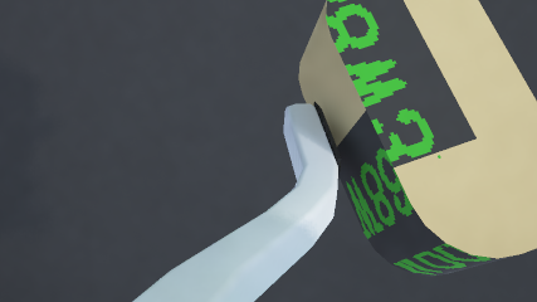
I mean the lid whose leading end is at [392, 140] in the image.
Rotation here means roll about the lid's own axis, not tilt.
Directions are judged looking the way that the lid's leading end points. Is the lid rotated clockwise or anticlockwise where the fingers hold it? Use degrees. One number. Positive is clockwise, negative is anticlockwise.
-19

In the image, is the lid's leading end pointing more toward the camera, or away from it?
away
